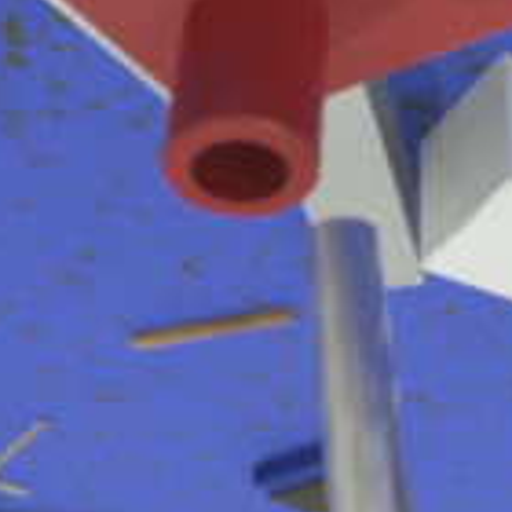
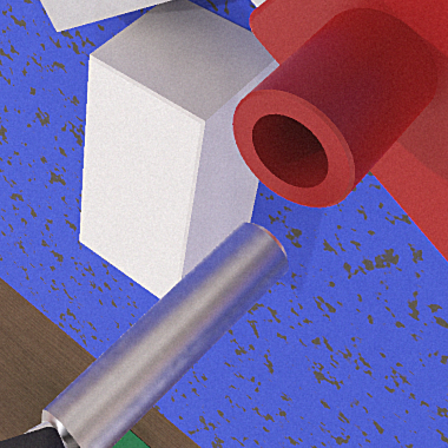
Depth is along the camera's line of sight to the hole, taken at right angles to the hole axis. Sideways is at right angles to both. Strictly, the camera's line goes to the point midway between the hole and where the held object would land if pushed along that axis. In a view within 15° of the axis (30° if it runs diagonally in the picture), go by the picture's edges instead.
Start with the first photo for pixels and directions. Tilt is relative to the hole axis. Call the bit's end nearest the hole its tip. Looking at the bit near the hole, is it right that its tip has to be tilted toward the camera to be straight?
No

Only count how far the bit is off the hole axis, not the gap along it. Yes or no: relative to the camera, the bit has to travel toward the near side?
Yes

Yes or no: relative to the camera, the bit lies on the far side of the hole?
Yes

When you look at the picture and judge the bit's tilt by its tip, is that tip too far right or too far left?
The tip is too far left.

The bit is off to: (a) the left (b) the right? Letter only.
b

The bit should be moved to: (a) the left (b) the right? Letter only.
a

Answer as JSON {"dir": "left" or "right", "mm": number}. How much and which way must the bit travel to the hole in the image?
{"dir": "left", "mm": 9}
